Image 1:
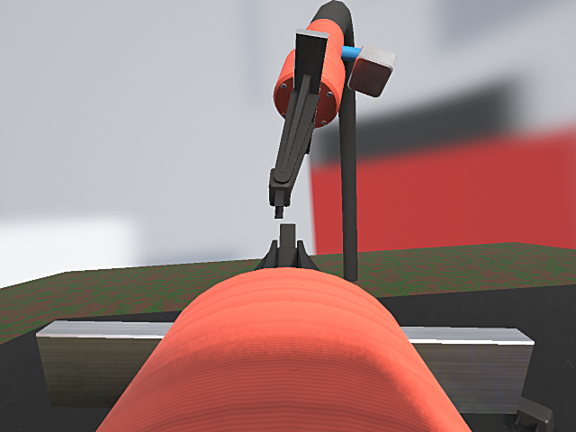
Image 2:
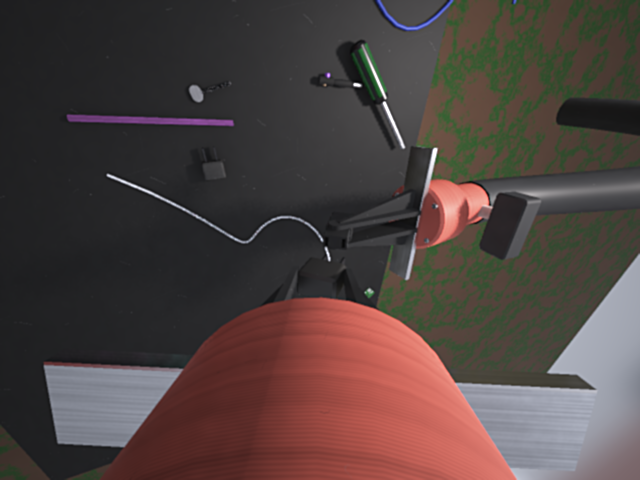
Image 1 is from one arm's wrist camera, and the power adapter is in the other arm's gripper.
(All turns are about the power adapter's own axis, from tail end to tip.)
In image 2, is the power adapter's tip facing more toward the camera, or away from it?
away
